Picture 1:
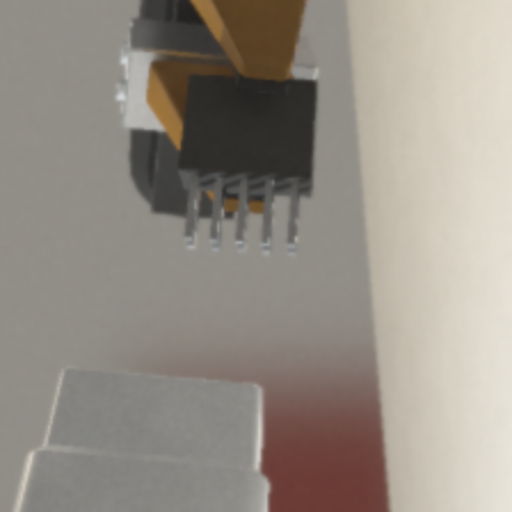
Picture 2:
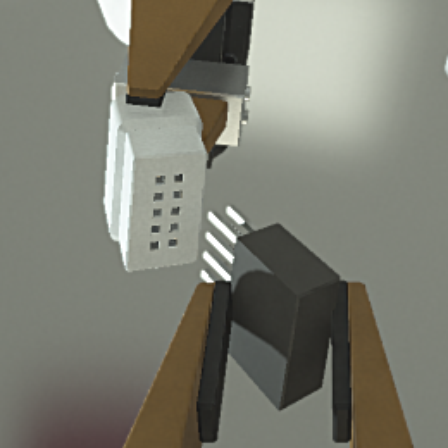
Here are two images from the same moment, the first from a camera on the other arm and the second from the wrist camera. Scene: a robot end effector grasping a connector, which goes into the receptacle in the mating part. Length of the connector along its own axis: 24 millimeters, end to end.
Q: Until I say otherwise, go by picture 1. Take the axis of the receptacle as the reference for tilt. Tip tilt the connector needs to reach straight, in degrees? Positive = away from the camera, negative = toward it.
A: -19°

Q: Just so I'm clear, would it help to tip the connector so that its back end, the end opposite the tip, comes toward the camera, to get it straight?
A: No

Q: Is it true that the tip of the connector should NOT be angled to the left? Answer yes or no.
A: no

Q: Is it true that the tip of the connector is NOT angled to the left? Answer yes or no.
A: yes

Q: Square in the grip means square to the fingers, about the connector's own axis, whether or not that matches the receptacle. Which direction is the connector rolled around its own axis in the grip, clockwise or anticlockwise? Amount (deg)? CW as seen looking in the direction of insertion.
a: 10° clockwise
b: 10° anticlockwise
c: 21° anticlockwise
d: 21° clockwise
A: a

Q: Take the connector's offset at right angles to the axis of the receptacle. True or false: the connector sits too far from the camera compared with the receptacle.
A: False

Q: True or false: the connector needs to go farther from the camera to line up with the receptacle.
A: True

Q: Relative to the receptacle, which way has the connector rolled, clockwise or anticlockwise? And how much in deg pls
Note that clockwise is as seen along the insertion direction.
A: Clockwise, 2°

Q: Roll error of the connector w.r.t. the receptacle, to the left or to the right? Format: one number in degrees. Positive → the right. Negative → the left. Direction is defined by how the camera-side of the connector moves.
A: -2

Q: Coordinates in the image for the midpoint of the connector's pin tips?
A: [240, 246]

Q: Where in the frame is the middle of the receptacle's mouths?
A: [164, 403]

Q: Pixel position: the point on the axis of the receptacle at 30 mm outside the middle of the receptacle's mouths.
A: [193, 215]

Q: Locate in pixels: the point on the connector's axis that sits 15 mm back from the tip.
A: [249, 146]

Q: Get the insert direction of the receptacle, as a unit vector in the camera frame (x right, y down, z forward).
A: [-0.12, 0.69, -0.71]

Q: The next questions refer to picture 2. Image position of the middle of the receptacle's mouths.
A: [166, 212]

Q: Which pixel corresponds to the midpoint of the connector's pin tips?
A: [216, 249]

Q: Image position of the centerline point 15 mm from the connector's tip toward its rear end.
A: [271, 304]

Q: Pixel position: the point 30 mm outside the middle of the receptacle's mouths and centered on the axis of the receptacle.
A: [201, 325]

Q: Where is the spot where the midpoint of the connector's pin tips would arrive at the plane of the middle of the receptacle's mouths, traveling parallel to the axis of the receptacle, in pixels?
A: [188, 175]

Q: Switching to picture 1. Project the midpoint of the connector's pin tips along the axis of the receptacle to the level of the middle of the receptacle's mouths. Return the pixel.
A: [223, 394]

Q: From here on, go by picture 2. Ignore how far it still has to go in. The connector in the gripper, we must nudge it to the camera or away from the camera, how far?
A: Away from the camera, 5.8 mm.

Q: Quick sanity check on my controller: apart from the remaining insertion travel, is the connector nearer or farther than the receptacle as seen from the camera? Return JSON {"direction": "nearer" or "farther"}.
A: {"direction": "nearer"}
